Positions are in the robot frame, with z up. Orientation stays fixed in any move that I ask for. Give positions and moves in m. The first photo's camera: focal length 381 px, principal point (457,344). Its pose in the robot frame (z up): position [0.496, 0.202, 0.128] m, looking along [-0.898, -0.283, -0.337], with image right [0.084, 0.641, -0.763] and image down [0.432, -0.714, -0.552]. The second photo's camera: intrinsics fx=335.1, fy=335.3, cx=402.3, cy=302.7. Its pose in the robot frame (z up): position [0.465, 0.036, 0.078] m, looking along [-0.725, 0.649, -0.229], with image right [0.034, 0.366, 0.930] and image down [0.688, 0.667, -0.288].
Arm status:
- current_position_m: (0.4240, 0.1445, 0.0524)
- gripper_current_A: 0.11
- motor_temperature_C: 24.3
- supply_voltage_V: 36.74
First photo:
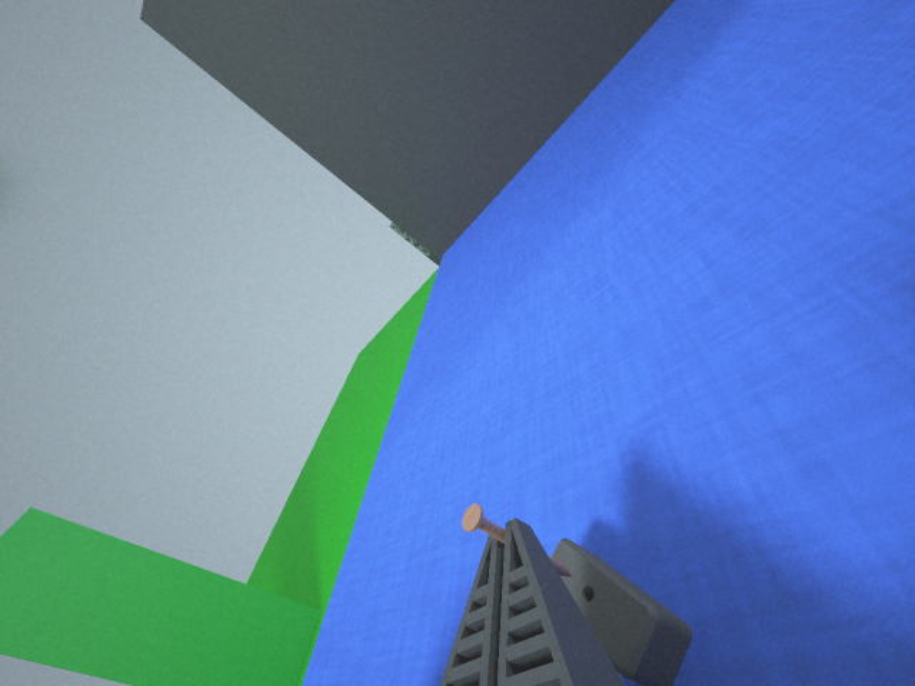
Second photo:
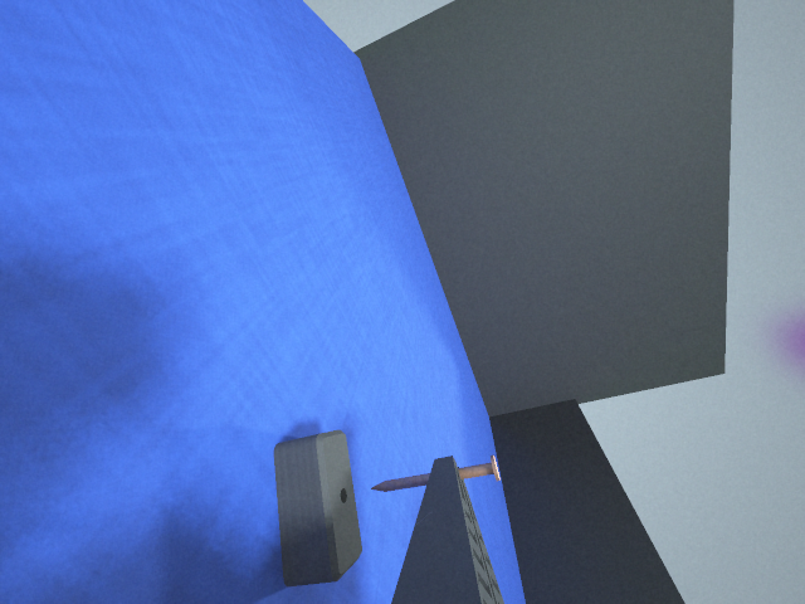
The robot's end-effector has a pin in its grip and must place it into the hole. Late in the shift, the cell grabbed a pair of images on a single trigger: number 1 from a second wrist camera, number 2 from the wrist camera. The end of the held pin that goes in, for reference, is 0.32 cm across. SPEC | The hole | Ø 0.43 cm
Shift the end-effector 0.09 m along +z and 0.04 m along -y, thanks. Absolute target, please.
(0.4240, 0.1045, 0.1424)
